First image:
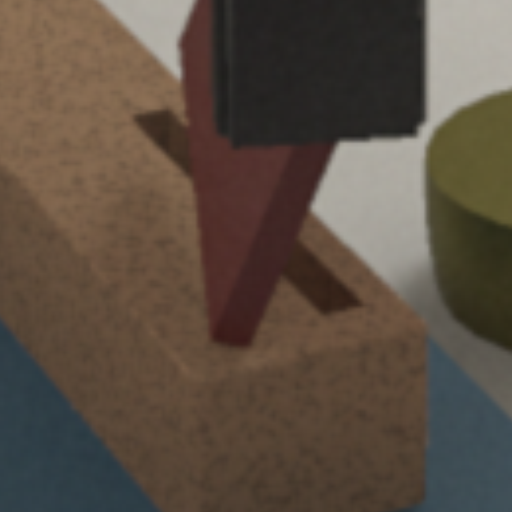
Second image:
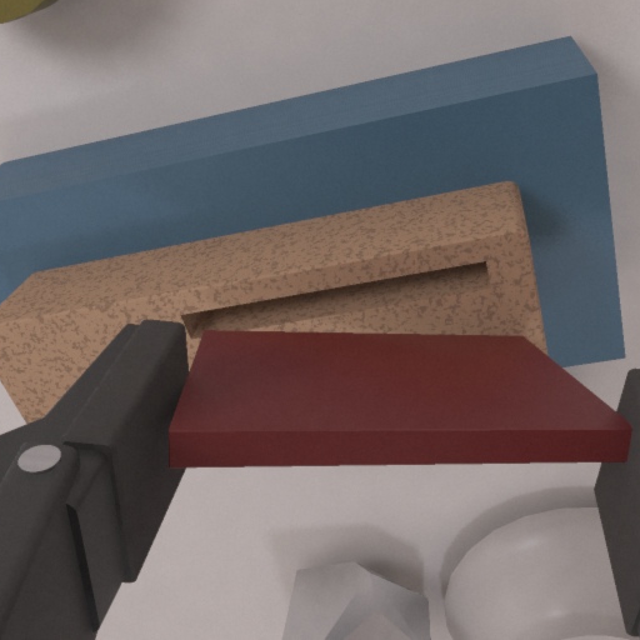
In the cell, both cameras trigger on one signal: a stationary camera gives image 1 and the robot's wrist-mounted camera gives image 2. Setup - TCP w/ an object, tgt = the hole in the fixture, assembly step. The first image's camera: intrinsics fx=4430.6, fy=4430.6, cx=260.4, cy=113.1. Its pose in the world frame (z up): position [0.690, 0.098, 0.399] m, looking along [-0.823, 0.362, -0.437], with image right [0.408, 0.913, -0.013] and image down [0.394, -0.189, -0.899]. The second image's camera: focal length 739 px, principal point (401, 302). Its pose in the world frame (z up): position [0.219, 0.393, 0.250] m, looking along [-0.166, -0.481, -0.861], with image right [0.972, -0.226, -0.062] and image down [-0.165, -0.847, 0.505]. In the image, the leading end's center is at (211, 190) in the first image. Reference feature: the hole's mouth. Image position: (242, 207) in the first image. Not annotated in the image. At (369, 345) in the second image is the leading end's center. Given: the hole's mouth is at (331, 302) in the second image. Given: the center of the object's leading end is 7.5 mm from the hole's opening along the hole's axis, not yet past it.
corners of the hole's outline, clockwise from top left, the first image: (128, 116), (169, 108), (365, 305), (321, 315)
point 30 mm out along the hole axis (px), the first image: (238, 14)
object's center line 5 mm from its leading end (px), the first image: (222, 163)
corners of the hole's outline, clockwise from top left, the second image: (180, 315), (486, 261), (491, 288), (191, 339)
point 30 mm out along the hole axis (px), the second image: (308, 386)
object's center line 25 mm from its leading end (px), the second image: (386, 384)
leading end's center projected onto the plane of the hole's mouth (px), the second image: (372, 326)
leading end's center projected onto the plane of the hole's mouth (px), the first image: (212, 238)

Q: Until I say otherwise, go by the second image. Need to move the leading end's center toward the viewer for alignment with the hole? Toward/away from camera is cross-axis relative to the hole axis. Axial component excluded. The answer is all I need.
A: yes

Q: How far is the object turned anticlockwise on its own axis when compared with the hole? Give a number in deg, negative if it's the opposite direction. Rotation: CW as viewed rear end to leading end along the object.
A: -18

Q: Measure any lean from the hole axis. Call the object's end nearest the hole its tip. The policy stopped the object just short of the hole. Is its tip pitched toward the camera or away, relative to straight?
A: Its tip is pitched away from the camera.

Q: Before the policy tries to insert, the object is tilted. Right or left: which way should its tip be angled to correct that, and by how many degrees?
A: Right, 9 degrees

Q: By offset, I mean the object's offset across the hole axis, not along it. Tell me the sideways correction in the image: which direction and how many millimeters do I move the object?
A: Left, 10 mm

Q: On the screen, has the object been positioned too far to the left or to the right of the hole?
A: It has been positioned too far to the right.

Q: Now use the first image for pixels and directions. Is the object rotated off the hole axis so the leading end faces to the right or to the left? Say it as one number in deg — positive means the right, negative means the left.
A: -19

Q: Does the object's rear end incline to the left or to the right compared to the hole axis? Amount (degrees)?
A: 19° right
